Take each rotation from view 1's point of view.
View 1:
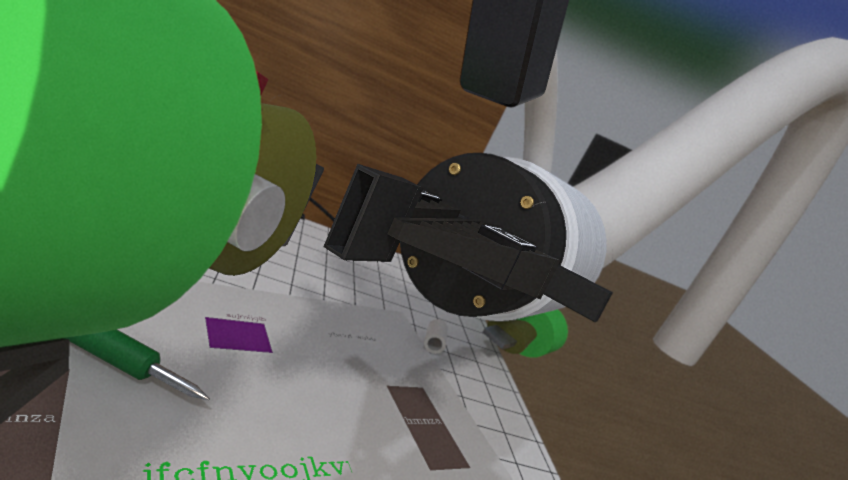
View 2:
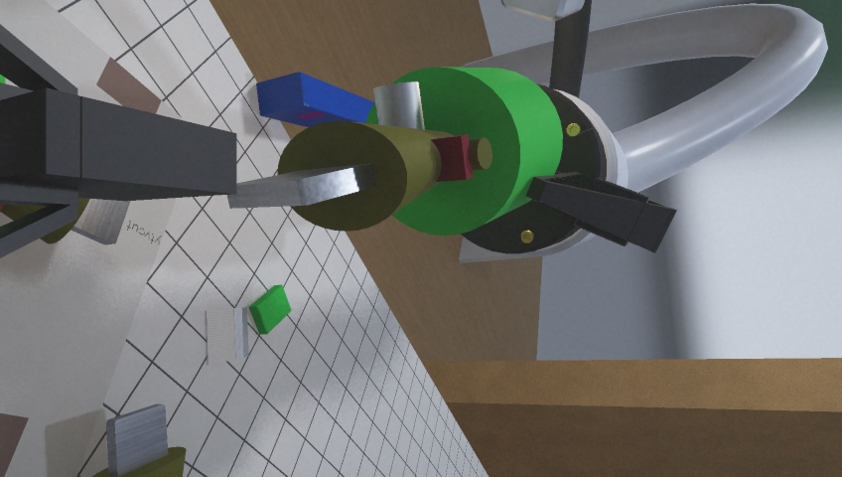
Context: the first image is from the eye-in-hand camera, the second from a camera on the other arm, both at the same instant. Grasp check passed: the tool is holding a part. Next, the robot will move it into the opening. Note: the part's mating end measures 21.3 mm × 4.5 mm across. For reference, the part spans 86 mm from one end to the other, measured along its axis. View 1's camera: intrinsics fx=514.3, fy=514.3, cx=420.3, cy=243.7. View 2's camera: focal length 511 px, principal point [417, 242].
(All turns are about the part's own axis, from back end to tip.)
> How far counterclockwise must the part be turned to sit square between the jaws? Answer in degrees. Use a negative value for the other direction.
+25.6

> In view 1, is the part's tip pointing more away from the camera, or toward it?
away

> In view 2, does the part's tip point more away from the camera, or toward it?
toward
